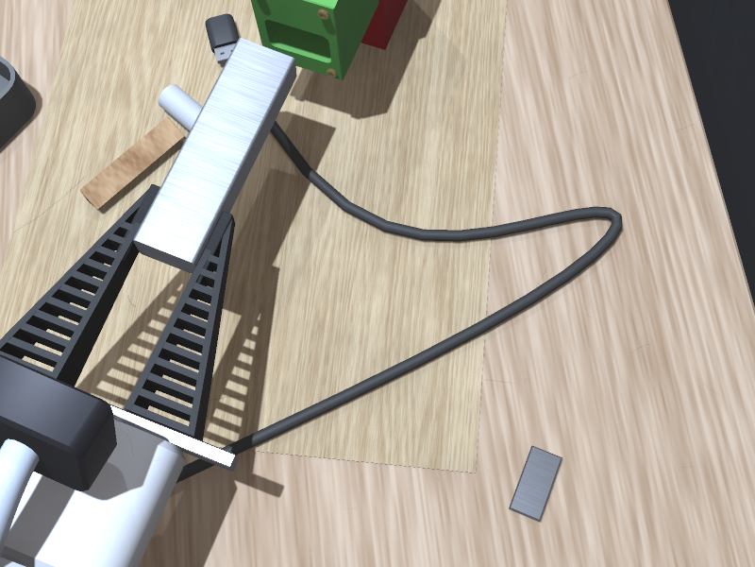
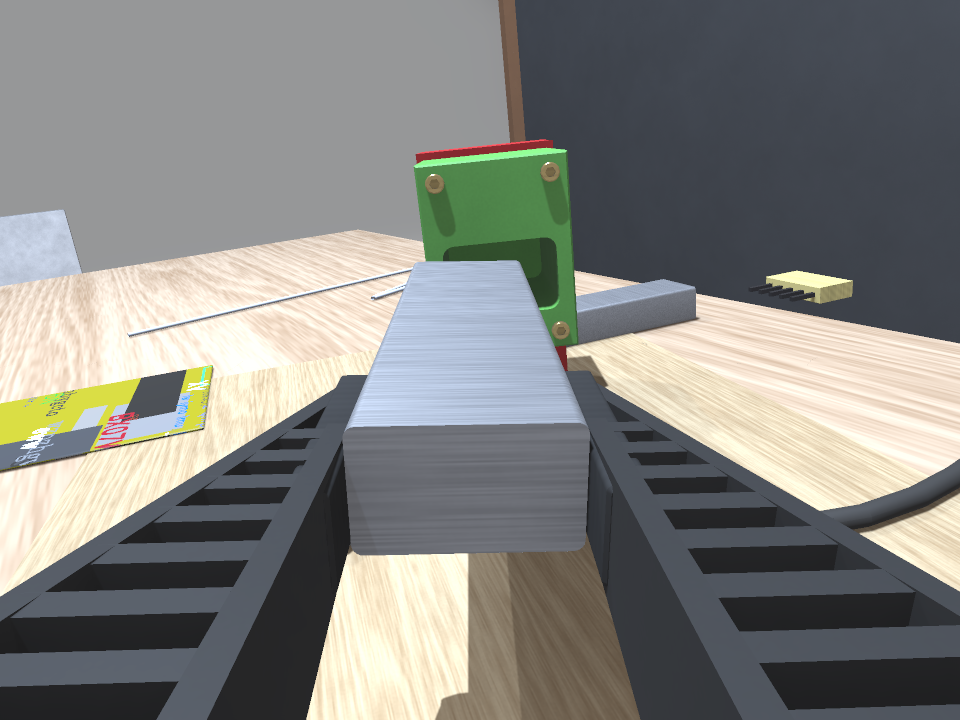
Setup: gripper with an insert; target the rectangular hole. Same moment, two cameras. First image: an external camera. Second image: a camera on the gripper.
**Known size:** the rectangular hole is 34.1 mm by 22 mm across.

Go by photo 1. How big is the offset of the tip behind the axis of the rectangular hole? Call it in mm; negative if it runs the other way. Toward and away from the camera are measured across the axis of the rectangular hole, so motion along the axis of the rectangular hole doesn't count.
4.2
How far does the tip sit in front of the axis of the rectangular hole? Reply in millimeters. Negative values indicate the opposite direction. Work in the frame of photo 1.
-4.2
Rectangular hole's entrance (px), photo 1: (298, 41)
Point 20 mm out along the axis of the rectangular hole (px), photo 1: (282, 74)
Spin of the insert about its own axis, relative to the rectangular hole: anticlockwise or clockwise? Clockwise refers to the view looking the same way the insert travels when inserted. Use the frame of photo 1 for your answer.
Clockwise
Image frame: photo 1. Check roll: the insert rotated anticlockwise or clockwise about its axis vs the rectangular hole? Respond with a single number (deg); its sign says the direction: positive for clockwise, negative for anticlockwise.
5
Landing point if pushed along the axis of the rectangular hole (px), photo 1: (279, 36)
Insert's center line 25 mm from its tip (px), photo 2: (467, 314)
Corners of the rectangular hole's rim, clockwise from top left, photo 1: (263, 18), (328, 37), (331, 64), (270, 45)
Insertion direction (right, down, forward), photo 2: [-0.03, -0.31, 0.95]
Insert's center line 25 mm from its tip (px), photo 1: (247, 98)
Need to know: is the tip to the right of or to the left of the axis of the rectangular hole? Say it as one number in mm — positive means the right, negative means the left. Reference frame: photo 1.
-9.7
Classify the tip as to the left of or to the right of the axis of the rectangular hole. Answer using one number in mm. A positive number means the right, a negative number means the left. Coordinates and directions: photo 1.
-9.7
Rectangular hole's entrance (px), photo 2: (502, 278)
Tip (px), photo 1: (268, 57)
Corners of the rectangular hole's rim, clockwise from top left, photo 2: (441, 248), (555, 236), (560, 308), (450, 319)
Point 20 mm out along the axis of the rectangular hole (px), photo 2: (506, 292)
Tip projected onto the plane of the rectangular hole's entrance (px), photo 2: (467, 283)
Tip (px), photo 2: (467, 292)
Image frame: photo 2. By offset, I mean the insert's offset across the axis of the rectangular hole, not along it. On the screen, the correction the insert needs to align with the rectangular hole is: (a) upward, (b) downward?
(a) upward
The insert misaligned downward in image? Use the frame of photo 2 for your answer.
Yes
